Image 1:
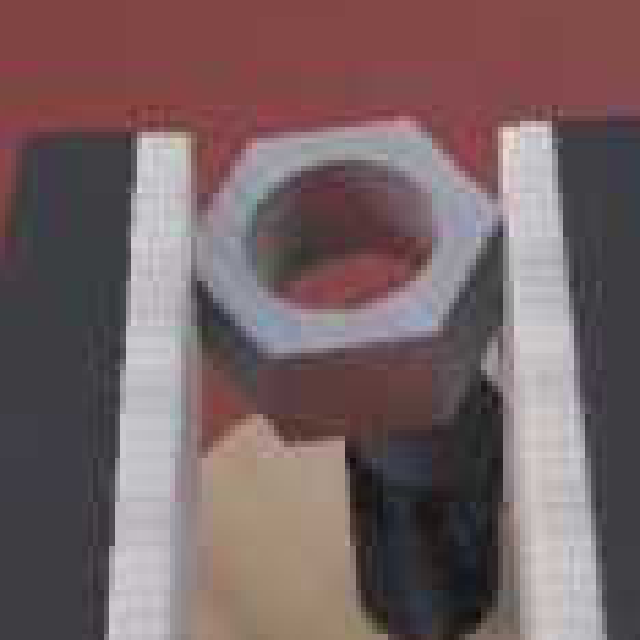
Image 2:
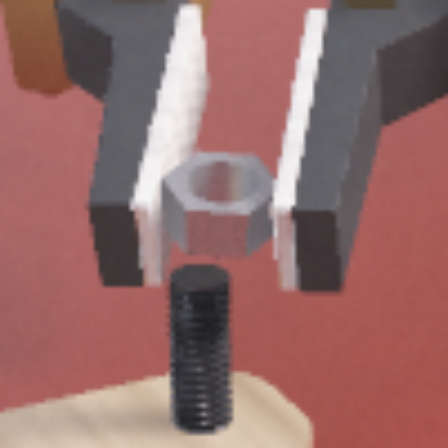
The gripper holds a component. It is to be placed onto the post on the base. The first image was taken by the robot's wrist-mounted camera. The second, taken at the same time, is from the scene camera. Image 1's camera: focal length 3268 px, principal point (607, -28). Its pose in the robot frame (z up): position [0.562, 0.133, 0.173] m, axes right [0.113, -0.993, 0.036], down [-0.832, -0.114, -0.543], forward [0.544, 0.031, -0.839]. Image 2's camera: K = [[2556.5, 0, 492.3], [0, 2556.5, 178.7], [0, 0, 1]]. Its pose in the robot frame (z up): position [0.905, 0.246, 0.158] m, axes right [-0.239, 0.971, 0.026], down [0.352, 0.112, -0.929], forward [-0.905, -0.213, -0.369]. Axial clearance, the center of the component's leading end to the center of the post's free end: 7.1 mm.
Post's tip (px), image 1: (423, 415)
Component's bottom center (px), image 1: (358, 328)
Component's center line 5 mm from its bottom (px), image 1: (345, 259)
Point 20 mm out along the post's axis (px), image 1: (418, 215)
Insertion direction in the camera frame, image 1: [-0.04, 0.54, 0.84]
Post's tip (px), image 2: (199, 275)
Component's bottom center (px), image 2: (220, 227)
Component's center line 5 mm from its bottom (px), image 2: (221, 194)
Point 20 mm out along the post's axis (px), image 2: (196, 125)
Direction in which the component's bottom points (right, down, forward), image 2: [-0.09, 0.83, 0.56]
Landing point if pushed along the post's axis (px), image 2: (221, 280)
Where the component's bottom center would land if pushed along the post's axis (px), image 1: (362, 394)
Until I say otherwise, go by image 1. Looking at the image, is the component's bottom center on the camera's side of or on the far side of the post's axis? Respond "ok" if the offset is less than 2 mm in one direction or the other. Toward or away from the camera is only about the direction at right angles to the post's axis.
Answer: ok
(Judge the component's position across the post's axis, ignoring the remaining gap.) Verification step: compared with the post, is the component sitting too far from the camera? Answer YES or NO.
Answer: YES
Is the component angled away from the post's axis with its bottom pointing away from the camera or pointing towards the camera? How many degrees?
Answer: 12° towards
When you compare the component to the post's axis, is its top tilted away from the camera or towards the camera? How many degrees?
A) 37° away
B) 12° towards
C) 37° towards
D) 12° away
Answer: D
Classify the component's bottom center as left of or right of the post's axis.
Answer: Left
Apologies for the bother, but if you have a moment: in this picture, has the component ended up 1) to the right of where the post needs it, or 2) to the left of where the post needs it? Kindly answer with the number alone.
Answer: 2
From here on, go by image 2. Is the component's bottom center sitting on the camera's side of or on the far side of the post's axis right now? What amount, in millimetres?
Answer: 1.7 mm to the camera's side
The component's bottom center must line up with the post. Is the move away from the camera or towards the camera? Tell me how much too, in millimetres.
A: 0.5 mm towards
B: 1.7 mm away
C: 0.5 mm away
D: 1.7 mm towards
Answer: B
